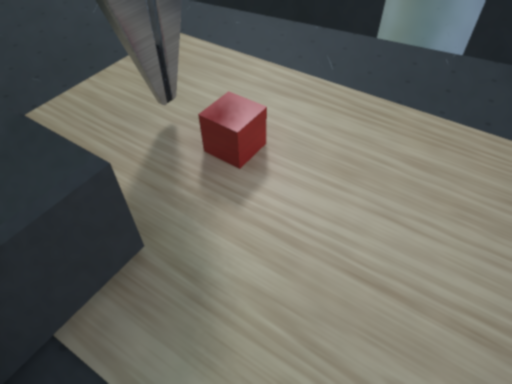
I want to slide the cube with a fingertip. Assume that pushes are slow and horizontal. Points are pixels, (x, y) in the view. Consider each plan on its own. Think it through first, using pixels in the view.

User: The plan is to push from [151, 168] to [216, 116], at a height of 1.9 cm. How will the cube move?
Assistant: Center of mass: [234, 129]
Looking along the push, its line passes 0.9 cm left of the center of mass.
Pushing on the left turns it clockwise.
Answer: It slides, and turns clockwise by about 35° (seen from above).

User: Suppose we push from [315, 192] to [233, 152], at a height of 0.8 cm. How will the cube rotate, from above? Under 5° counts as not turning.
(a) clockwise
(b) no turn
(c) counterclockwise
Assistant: Center of mass: [234, 129]
Looking along the push, its line passes 1.1 cm left of the center of mass.
Pushing on the left turns it clockwise.
Answer: a

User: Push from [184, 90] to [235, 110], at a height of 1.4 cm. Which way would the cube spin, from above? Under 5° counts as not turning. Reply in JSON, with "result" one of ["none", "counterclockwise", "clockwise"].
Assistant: Center of mass: [234, 129]
Looking along the push, its line passes 1.2 cm left of the center of mass.
Pushing on the left turns it clockwise.
Answer: {"result": "clockwise"}

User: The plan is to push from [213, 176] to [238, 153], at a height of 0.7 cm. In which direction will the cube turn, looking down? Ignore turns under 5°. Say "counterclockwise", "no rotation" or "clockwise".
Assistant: Center of mass: [234, 129]
Looking along the push, its line passes 0.9 cm right of the center of mass.
Pushing on the right turns it counterclockwise.
Answer: counterclockwise
